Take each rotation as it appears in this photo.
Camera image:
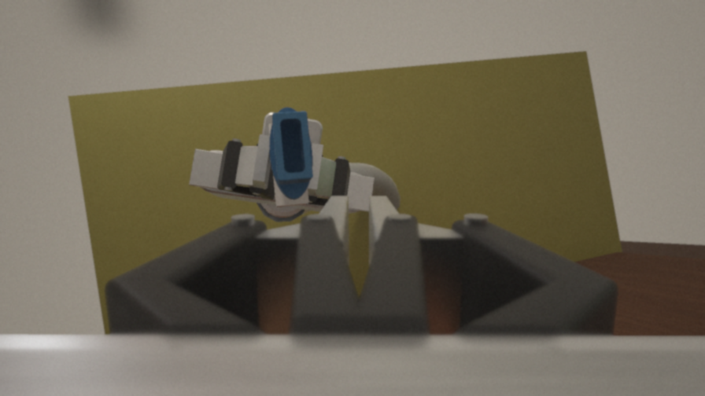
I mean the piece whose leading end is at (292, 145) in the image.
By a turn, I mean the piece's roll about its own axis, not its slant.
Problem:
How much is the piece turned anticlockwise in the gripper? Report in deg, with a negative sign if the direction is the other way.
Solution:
14
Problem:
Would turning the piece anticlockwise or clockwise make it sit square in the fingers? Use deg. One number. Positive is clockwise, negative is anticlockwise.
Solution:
14
